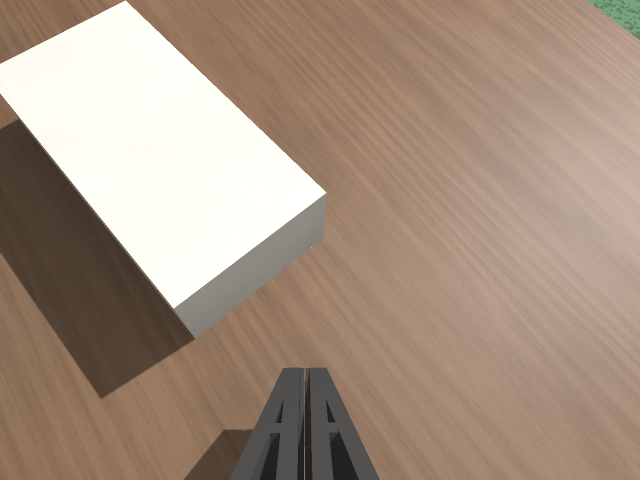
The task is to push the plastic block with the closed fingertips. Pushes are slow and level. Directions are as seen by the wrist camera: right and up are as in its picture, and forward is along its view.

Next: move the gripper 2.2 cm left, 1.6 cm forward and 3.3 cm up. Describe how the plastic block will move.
It slides along with almost no turn.

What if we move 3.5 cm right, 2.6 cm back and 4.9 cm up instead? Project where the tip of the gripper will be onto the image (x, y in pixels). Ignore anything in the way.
(486, 176)

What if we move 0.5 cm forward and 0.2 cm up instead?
(305, 379)

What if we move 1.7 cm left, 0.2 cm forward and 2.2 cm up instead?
(236, 300)
